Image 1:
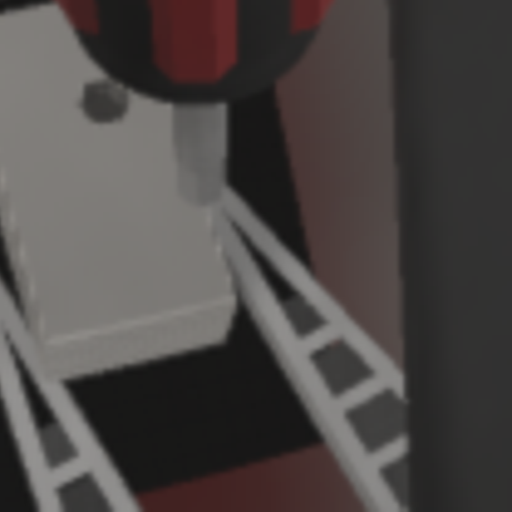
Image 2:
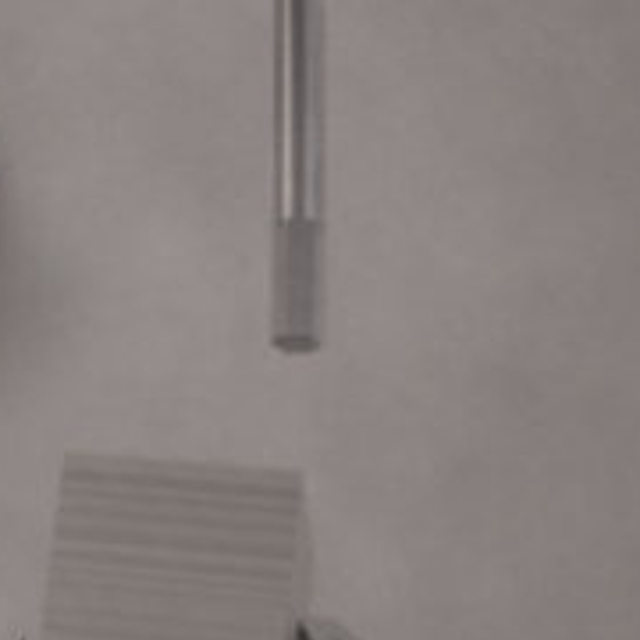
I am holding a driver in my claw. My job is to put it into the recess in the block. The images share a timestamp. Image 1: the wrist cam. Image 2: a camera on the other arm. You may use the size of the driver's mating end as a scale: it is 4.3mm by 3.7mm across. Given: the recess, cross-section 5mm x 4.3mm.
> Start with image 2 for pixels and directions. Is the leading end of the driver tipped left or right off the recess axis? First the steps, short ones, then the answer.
Leading end at (297, 346)
20 mm back along its center line: (299, 118)
If it were straight, that would be at (316, 115)
The difference has a component of 16.4 px left
At about 12.2 px/mm, that's 16.4 / 12.2 = 1.3 mm
Its tail end leans asin(1.3 / 20) = 4° that way, so its leading end points right
Answer: Right
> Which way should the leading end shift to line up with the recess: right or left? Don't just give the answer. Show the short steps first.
Leading end at (297, 346), recess at (239, 518)
Gap along the axis ≈ 11.3 mm
Pushed straight in, it lands at (284, 487)
Its miss has a component of 41.6 px right
Scale that way ≈ 12.36 px/mm
Offset = 41.6 / 12.36 = 3.4 mm
Answer: Left
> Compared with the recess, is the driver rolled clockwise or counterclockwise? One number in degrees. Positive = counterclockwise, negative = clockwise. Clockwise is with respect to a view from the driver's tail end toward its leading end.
7
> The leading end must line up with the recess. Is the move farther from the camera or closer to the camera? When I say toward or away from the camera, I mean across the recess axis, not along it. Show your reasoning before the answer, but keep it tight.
Image 2: leading end at (297, 346), recess at (239, 518)
Image 1: leading end at (201, 186), recess at (104, 100)
Let g be the gap along the axis, d the offset away from image 2's camera, and s the offset to the right in image 2
s ≈ 3.4 mm
In image 2 it looks 13.8 mm out along the axis: 0.98 g - 0.19 d = 13.8
In image 1 it looks -6.9 mm out along the axis: 0.34 g + 0.86 d + 0.39 s = -6.9
Solving: g = 11.4 mm, d = -14.1 mm
Answer: Farther
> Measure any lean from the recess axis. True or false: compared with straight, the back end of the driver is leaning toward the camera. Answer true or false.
false
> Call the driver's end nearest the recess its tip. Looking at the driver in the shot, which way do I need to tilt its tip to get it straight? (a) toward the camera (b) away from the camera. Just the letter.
b
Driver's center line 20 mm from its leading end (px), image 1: (199, 108)
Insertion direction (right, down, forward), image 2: [-0.13, 0.98, -0.14]
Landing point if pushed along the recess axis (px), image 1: (193, 222)
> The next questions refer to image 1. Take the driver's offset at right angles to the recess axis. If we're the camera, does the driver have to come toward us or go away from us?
away from us
